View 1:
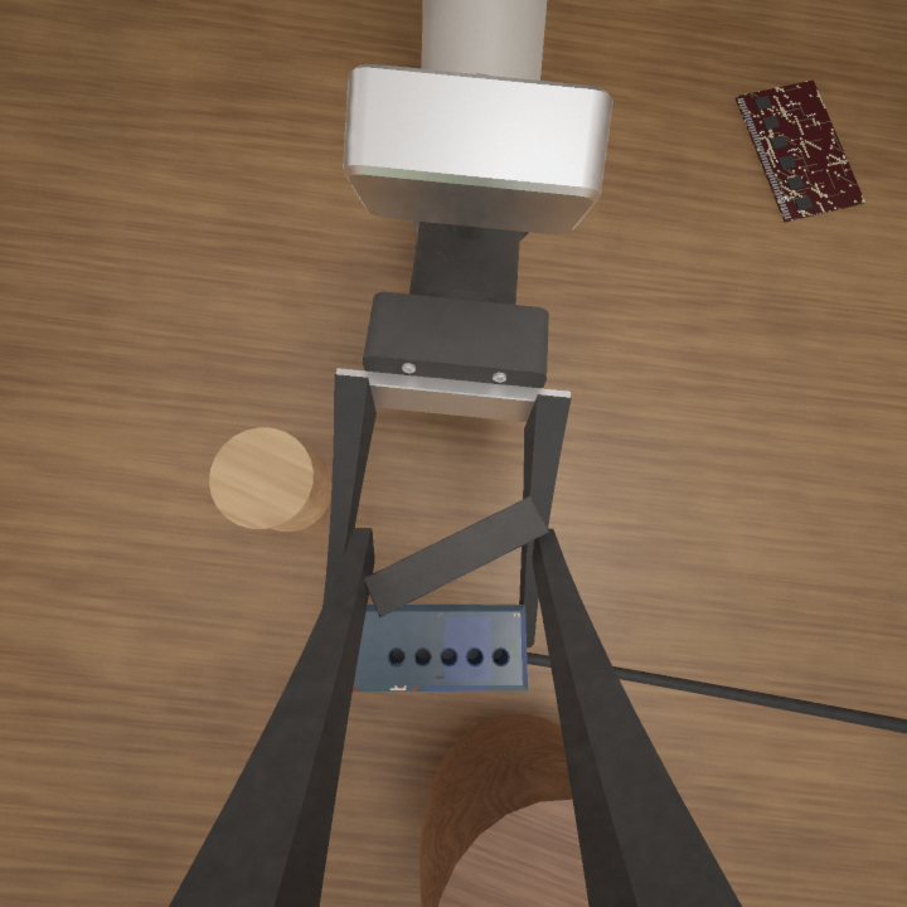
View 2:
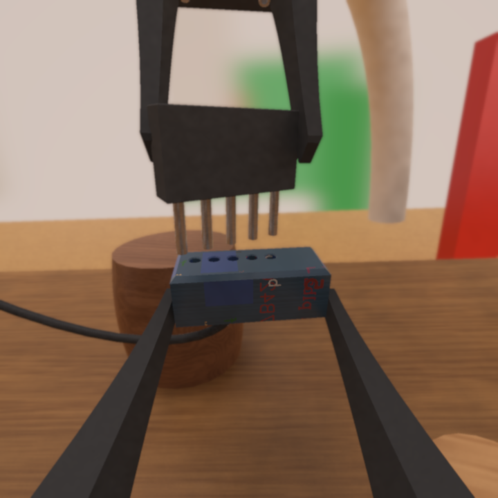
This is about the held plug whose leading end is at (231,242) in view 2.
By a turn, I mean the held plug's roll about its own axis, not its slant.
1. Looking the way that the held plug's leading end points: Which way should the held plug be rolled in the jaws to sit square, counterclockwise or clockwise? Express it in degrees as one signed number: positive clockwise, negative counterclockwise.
26

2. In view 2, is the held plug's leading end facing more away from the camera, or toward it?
away
